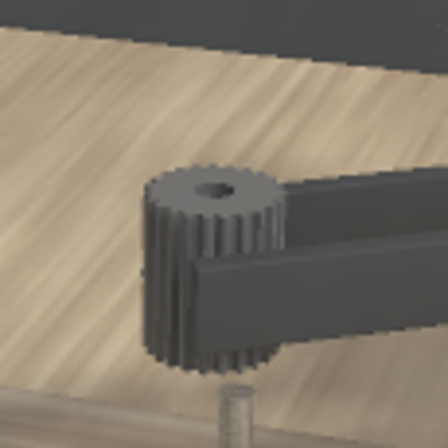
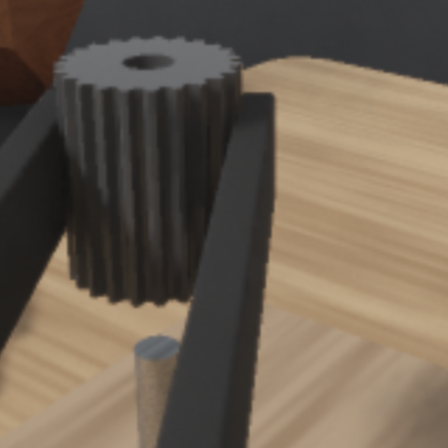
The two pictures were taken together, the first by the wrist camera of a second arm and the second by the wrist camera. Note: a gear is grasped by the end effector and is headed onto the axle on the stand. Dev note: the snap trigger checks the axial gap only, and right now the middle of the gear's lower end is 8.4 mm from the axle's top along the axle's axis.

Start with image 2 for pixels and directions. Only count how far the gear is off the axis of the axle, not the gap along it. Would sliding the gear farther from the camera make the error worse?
Yes

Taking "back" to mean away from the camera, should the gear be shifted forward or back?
forward
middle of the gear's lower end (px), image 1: (211, 343)
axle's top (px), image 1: (236, 390)
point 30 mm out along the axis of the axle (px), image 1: (242, 201)
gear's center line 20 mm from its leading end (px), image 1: (214, 216)
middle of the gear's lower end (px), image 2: (157, 263)
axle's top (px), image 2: (156, 347)
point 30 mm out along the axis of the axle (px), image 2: (145, 95)
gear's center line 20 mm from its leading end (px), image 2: (150, 97)
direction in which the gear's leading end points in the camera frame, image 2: [-0.01, 0.94, 0.33]
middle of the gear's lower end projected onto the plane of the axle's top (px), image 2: (160, 328)
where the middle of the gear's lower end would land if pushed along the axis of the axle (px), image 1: (209, 395)
